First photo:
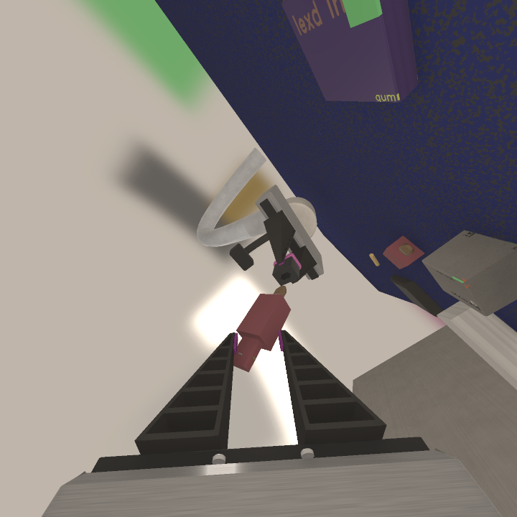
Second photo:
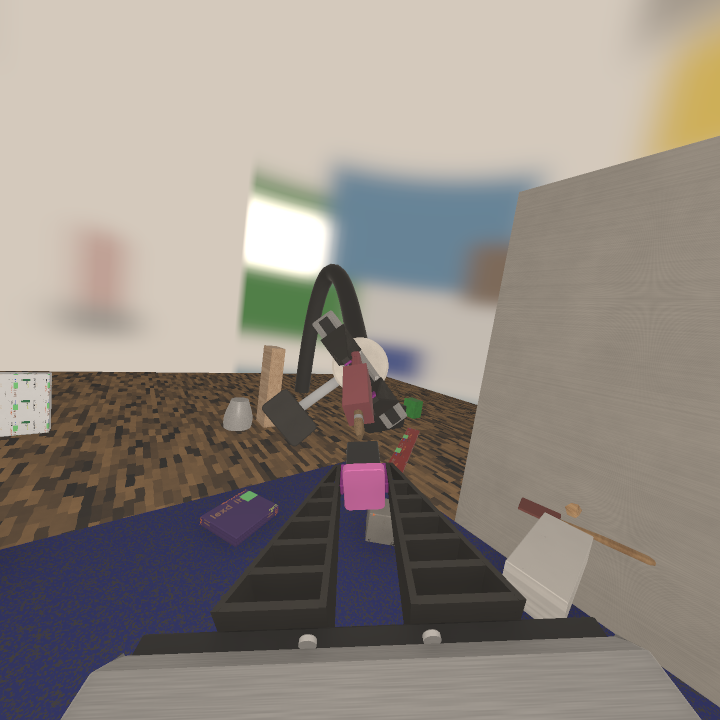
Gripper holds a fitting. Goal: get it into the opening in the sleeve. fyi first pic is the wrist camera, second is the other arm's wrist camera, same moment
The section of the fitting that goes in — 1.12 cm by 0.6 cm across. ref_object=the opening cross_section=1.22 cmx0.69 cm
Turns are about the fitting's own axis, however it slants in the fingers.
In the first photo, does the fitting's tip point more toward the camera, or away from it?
Away

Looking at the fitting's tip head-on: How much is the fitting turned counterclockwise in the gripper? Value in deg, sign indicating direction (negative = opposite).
-31.4

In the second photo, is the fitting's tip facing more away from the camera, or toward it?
Toward

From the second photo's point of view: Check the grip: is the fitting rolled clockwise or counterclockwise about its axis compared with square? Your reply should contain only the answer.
Clockwise

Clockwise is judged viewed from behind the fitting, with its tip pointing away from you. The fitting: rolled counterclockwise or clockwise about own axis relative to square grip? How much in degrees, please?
31.4 deg counterclockwise
